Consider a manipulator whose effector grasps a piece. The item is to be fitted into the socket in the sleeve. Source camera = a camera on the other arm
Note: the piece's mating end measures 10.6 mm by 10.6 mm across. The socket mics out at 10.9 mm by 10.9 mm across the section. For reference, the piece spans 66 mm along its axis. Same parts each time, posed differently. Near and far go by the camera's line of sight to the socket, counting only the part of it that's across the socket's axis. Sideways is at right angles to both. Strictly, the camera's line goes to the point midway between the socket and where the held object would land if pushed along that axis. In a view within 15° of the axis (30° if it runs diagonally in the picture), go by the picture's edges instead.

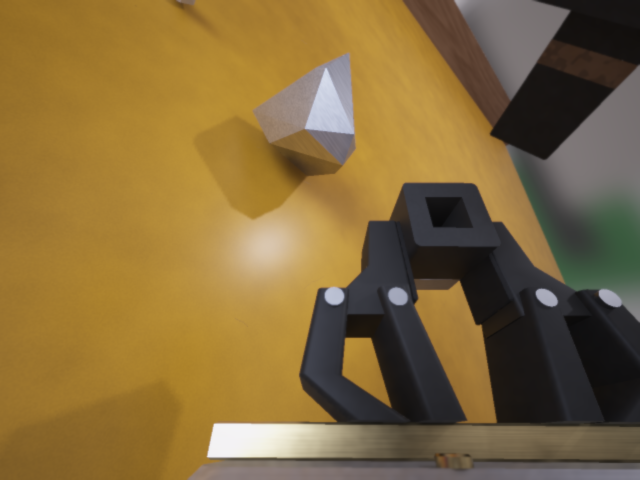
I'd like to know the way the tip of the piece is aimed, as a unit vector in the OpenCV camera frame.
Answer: [-0.01, 0.51, 0.86]

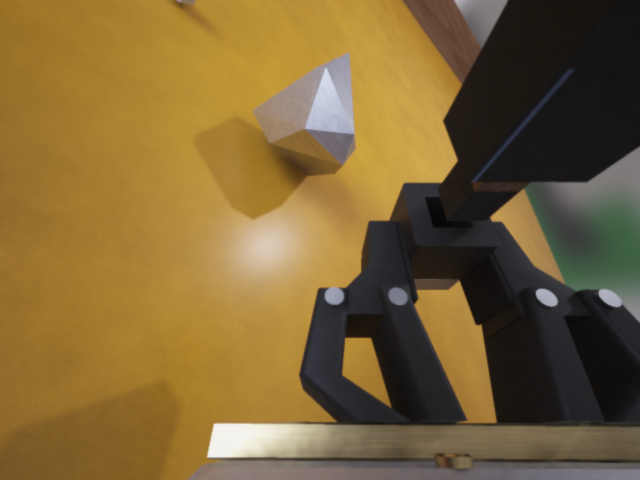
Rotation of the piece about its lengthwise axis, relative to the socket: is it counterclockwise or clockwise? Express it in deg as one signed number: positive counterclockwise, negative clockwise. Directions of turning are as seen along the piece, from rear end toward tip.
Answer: 3
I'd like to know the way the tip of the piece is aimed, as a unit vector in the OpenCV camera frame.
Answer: [-0.05, 0.46, 0.89]

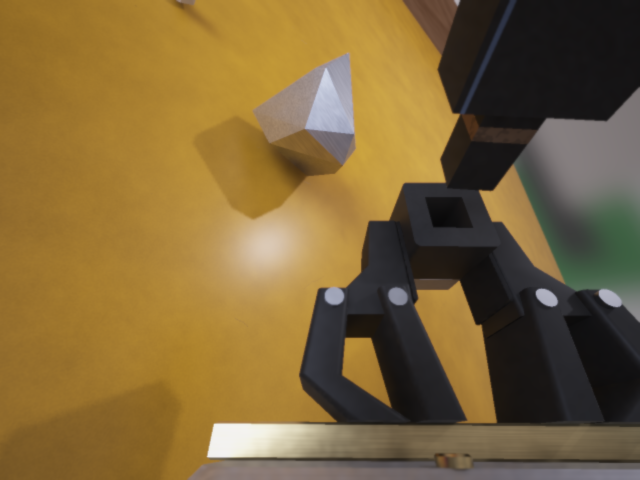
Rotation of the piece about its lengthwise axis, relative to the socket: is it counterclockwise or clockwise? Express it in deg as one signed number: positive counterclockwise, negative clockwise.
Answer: -6
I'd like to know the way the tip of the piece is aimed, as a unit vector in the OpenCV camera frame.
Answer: [0.01, 0.58, 0.82]

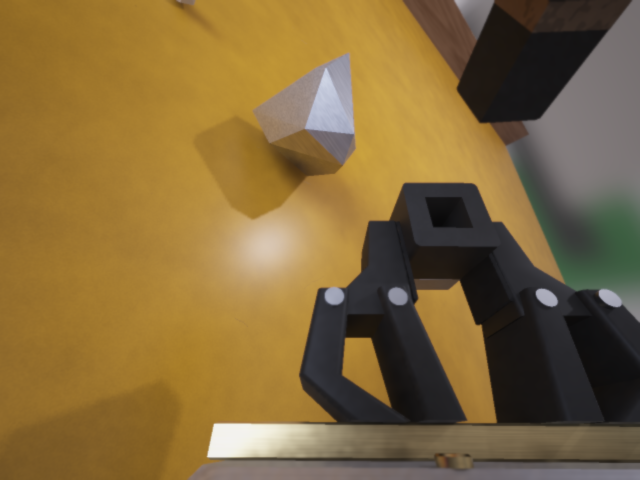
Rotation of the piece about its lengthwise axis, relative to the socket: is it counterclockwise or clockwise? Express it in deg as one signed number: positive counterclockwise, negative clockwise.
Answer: 6
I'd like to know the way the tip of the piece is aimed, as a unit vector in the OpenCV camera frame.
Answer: [-0.01, 0.53, 0.85]

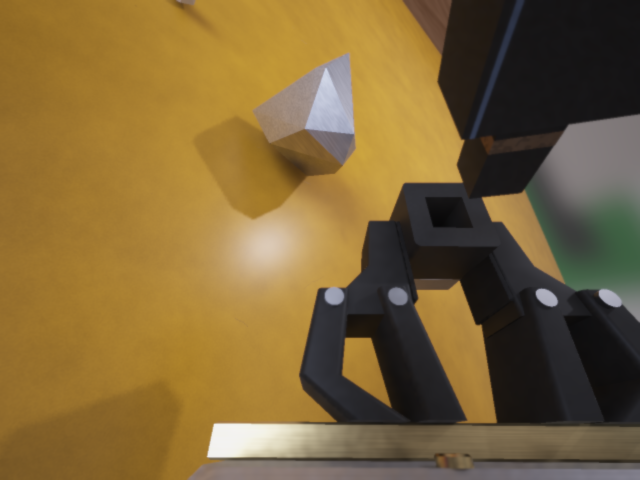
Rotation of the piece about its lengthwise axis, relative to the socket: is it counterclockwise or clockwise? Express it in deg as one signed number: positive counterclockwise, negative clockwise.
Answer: 0
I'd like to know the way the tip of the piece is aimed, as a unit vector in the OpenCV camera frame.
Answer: [0.19, 0.51, 0.84]

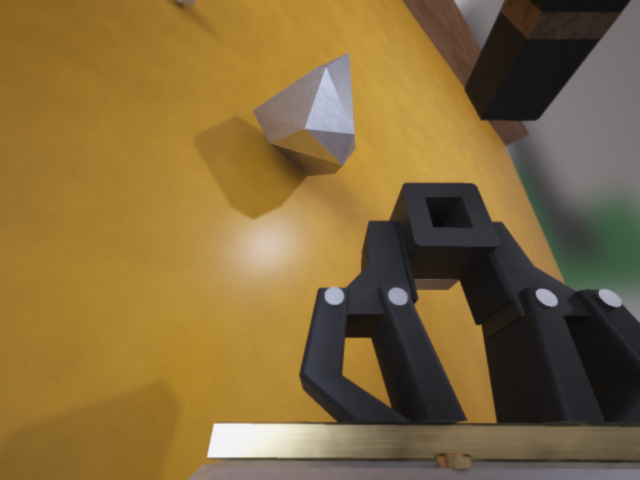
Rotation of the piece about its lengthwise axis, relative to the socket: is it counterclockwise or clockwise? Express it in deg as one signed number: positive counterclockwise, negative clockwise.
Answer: 1
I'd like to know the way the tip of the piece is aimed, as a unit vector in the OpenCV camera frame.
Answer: [-0.01, 0.53, 0.85]

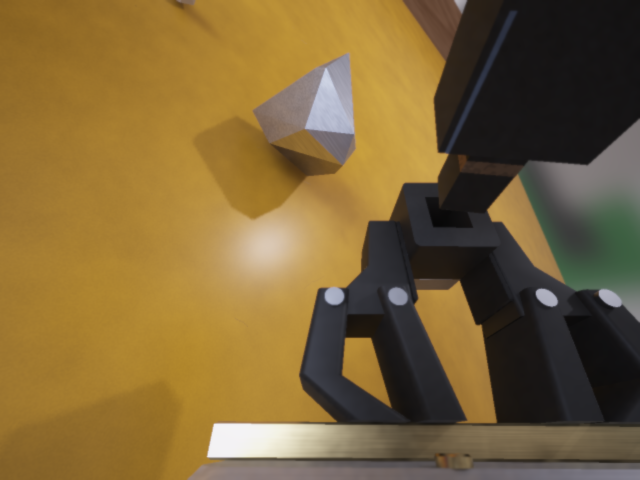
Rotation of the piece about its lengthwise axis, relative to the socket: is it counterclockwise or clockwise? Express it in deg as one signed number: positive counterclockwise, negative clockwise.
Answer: -10
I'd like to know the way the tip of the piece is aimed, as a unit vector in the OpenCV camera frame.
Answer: [0.04, 0.51, 0.86]

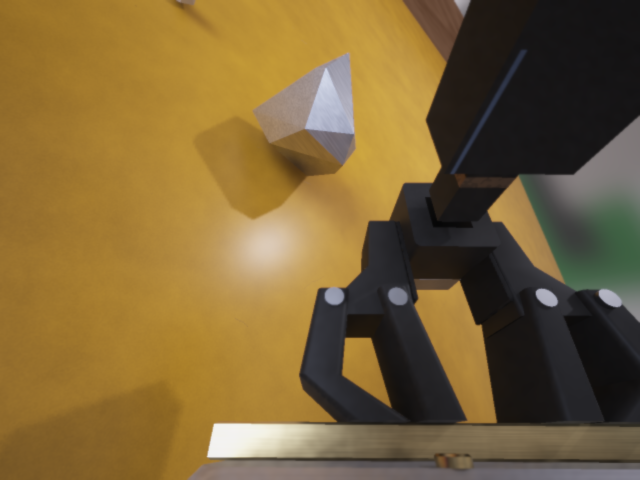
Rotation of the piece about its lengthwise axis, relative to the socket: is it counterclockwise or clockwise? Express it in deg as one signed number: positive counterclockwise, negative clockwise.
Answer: 0
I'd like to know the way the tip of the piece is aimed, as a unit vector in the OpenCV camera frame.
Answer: [-0.01, 0.53, 0.85]
